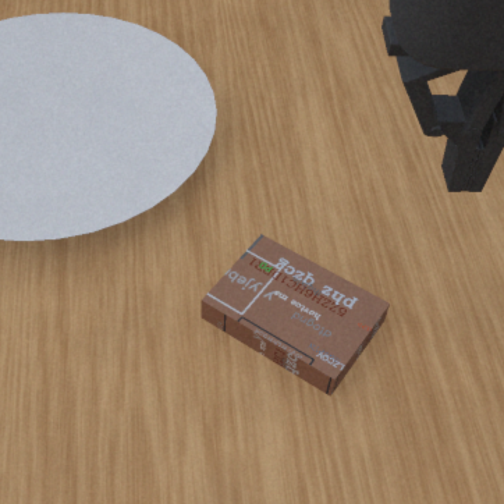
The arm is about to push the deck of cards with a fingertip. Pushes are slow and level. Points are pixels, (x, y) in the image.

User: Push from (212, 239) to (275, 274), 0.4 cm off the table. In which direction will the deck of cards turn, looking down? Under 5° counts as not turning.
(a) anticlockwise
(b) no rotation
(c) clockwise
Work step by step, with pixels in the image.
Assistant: In the image, it goes mostly right.
The center of mass is at (294, 310). Projected to the push's height, it's at (293, 315).
The push's line passes above the center of mass.
Pushing right, above the center of mass, turns it clockwise.
Answer: c
